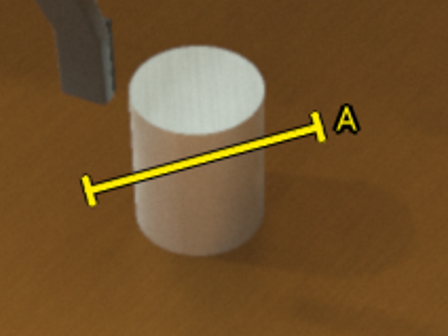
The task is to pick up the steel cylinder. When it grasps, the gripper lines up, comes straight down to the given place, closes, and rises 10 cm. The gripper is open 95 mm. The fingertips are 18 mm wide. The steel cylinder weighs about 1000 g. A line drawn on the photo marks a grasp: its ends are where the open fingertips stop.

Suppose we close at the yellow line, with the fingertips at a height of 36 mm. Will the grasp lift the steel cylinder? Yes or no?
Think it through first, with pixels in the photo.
Open fingertips: [88, 190] and [318, 126]
Way in: clear.
The fingers overlap it by 27 mm from their tips.
Width at the pads: 50 mm
Once gripped, the pads press on it head-on.
Weight: about 1000 g
Center of mass: [198, 151], 9 mm horizontally from the middle of where it's gripped
The pads can hold that.
Answer: Yes
